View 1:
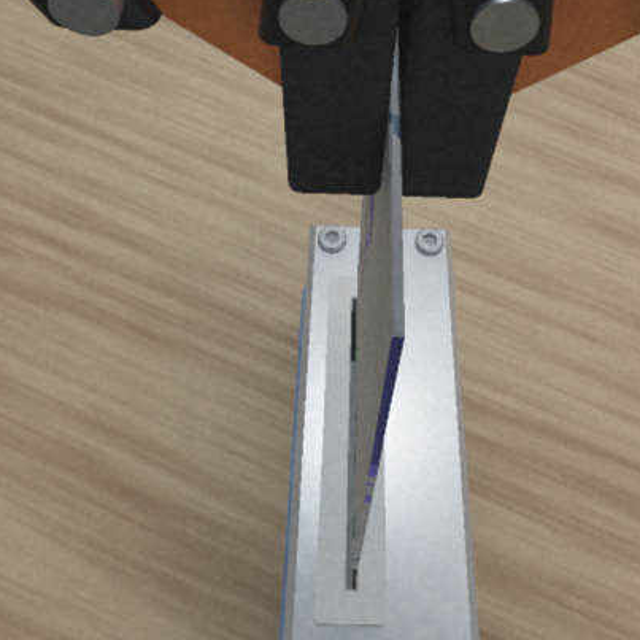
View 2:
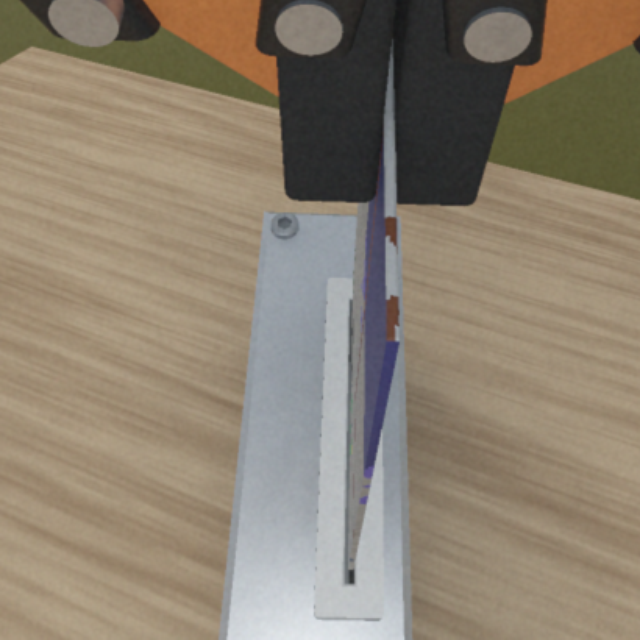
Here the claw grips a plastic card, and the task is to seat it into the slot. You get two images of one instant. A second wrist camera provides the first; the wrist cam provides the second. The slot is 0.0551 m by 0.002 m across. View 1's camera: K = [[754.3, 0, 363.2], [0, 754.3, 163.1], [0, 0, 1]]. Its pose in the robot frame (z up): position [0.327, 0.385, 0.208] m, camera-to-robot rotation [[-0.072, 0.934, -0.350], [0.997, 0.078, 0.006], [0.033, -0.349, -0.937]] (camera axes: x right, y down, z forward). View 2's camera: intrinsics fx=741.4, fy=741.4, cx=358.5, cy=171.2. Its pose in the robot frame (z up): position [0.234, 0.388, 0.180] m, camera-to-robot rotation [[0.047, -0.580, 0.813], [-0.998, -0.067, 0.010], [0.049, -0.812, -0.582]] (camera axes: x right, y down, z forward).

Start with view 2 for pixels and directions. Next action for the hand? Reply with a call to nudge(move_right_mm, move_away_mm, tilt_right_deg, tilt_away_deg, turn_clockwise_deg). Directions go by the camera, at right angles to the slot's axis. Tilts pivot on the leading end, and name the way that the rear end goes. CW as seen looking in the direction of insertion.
nudge(0.3, 0.4, 0, 0, 0)
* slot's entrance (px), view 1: (353, 426)
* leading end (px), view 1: (357, 399)
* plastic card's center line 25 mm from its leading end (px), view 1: (363, 340)
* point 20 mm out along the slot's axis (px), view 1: (357, 387)
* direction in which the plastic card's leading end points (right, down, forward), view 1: [-0.04, 0.61, 0.79]
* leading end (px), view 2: (353, 403)
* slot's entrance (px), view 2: (352, 425)
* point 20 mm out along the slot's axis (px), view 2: (356, 386)
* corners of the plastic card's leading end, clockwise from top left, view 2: (352, 278), (357, 278), (353, 560), (347, 560)
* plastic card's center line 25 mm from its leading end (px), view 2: (359, 345)
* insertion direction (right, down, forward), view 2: [-0.05, 0.61, 0.79]
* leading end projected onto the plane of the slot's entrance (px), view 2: (350, 427)
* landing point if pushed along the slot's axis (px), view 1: (355, 424)
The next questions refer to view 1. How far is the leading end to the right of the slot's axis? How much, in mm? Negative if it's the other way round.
0.3
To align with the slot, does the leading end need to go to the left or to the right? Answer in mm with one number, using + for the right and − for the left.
-0.3
